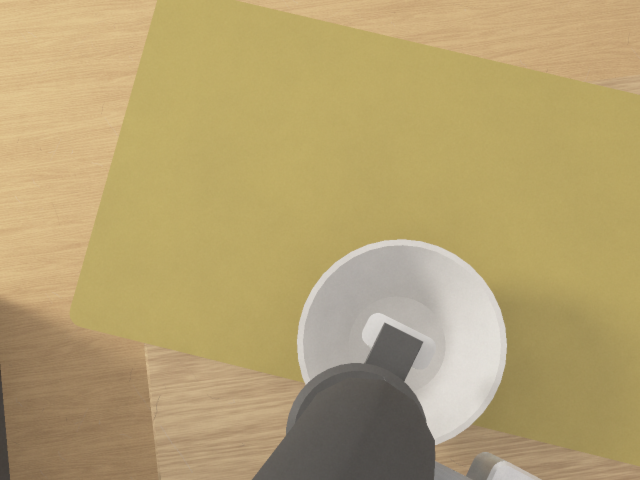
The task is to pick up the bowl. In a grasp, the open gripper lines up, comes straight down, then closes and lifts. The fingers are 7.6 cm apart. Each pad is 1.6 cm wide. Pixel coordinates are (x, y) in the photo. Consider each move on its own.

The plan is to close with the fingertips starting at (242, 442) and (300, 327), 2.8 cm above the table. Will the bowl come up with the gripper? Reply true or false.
false

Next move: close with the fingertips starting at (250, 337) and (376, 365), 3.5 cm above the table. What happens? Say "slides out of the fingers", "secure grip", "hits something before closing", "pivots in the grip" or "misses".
pivots in the grip
